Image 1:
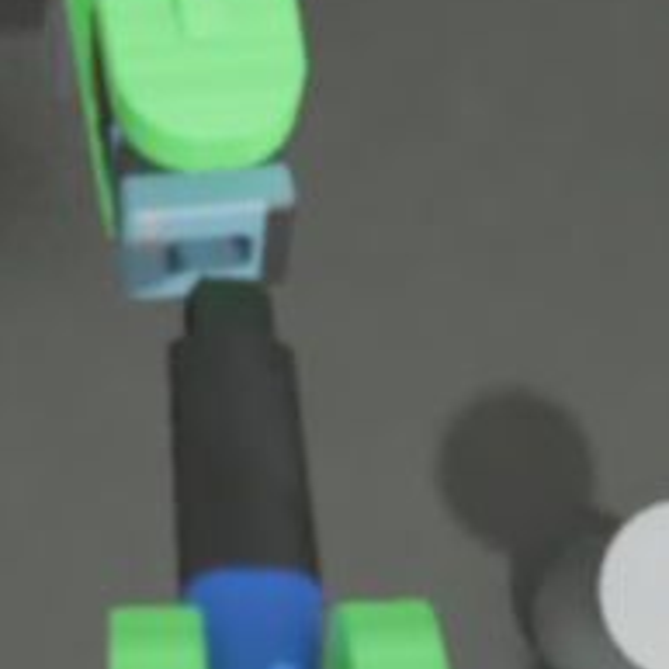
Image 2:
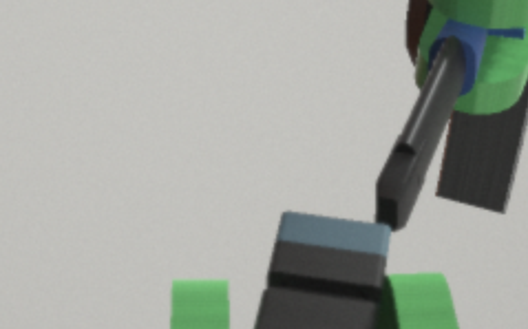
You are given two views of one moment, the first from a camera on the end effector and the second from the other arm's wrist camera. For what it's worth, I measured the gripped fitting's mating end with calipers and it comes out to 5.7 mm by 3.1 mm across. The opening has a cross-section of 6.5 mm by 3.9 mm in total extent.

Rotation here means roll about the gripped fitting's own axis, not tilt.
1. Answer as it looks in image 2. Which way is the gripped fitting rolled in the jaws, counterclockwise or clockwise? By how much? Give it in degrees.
counterclockwise, 6°
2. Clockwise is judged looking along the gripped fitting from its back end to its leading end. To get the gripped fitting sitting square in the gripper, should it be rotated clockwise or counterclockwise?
counterclockwise
